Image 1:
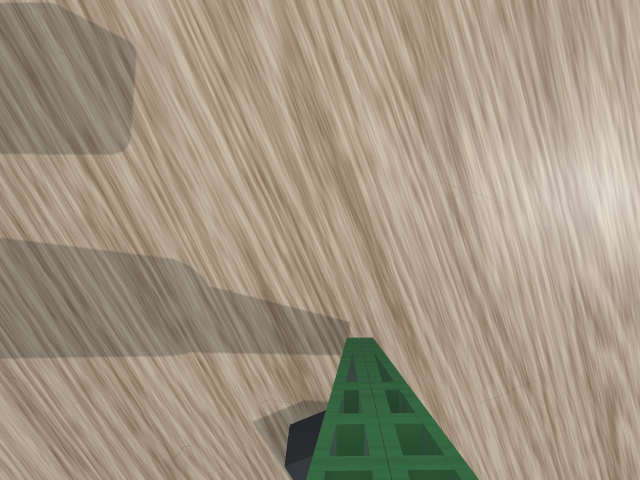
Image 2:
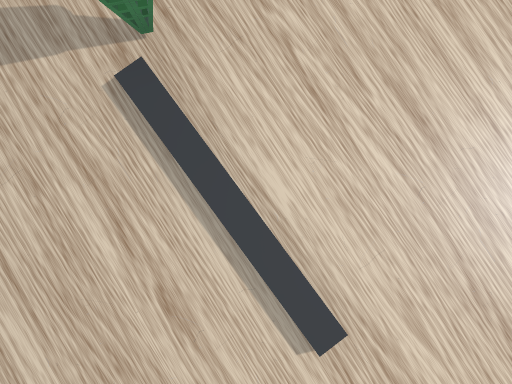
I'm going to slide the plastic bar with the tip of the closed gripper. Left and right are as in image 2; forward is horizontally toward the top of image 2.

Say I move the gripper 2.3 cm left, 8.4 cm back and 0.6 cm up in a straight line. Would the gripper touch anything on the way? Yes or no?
Yes
